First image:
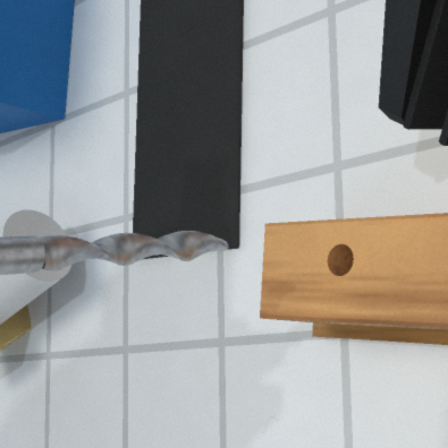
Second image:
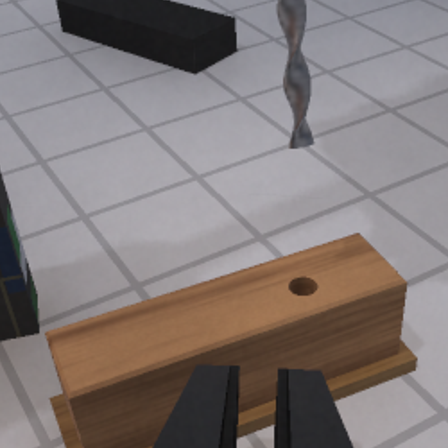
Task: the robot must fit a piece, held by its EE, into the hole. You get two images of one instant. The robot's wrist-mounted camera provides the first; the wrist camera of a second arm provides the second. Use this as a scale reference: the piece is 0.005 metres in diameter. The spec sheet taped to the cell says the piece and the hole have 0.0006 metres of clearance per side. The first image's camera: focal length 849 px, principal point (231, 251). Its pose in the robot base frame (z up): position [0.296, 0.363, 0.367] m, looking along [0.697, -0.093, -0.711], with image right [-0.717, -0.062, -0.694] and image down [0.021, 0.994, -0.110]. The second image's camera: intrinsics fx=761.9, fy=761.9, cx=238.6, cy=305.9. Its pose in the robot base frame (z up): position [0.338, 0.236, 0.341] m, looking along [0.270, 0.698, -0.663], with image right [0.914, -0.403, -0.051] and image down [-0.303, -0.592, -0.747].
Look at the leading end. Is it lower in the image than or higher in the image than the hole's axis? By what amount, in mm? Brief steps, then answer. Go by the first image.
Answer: Leading end at (217, 244), hole at (340, 260)
Gap along the axis ≈ 33.8 mm
Pushed straight in, it lands at (340, 264)
Its miss has a component of 4.5 px down in the image
Scale that way ≈ 5.13 px/mm
Offset = 4.5 / 5.13 = 0.9 mm
Final answer: Lower, 0.9 mm

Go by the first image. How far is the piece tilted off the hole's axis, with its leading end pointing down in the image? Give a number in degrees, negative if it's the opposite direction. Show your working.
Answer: Leading end at (217, 244)
30 mm back along its center line: (67, 252)
If it were straight, that would be at (67, 220)
The difference has a component of 32.1 px down in the image
At about 7.08 px/mm, that's 32.1 / 7.08 = 4.5 mm
Its rear end leans asin(4.5 / 30) = 9° that way, so its leading end points up in the image
Final answer: -9

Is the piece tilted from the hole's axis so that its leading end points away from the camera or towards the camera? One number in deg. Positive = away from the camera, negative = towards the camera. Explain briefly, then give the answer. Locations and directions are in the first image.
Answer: If it were straight, the piece would be seen about 46° from end-on
It's seen about 45° from end-on
Its rear end leans 46 - 45 = 1° towards the camera, so its leading end points away from the camera
Final answer: 1

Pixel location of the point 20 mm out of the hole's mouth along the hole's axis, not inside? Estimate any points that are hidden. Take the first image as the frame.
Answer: (272, 248)

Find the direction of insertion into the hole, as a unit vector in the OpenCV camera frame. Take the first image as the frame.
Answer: [0.69, 0.11, 0.71]

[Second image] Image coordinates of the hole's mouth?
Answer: (303, 286)

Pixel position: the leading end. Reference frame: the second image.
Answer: (301, 145)

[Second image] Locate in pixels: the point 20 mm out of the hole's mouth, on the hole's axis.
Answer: (303, 209)

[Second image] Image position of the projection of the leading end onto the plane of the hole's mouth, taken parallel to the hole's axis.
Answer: (301, 284)
